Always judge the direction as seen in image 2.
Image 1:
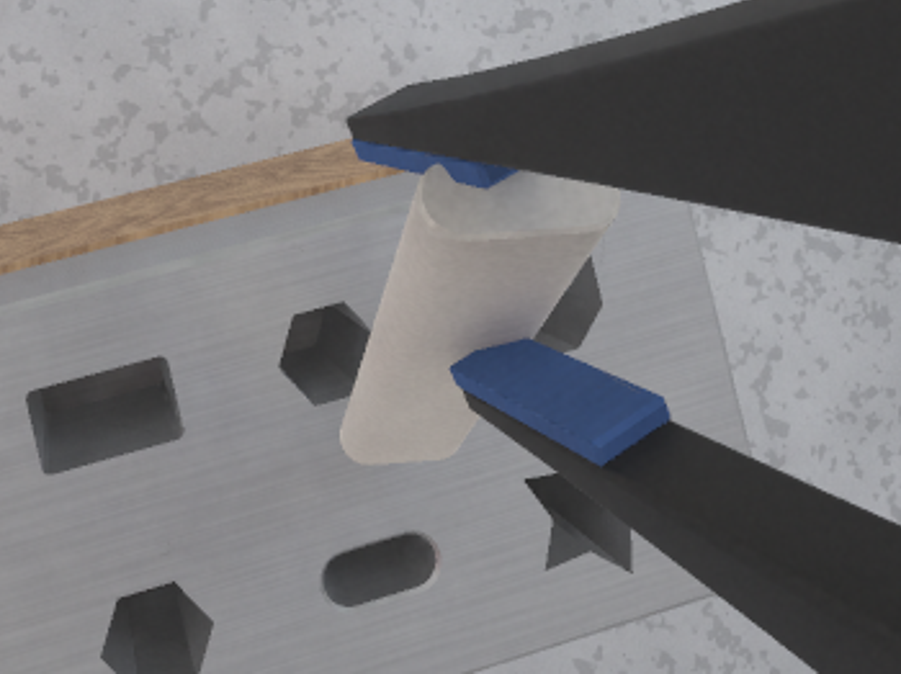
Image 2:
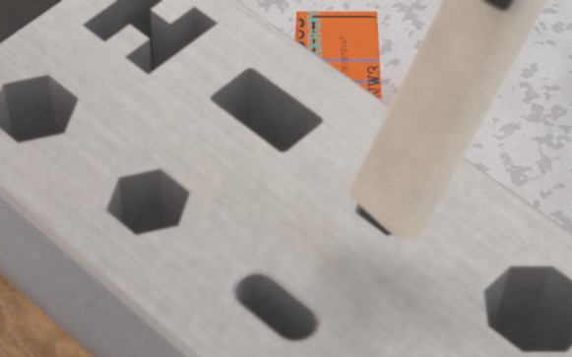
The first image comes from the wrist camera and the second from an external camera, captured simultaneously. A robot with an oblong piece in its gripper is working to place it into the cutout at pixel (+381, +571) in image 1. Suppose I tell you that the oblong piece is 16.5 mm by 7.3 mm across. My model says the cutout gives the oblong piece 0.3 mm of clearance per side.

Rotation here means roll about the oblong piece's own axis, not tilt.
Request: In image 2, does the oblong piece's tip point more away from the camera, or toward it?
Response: away

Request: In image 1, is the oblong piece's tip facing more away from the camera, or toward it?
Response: away

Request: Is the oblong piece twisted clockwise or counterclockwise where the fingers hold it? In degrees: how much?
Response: clockwise, 26°
